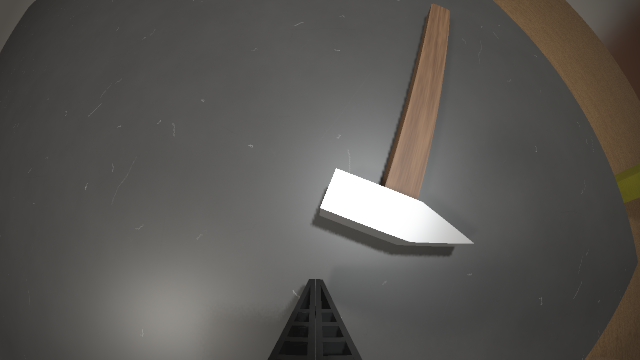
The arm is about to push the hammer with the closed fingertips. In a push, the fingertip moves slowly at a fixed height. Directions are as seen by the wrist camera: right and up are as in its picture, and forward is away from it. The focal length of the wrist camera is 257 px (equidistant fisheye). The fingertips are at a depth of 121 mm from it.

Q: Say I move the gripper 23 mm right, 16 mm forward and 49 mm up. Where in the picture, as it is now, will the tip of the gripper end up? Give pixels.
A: (358, 195)

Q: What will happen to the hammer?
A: It slides, and turns clockwise by about 20° (seen from above).

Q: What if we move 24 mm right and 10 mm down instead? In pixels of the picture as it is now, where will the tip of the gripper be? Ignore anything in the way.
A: (362, 309)
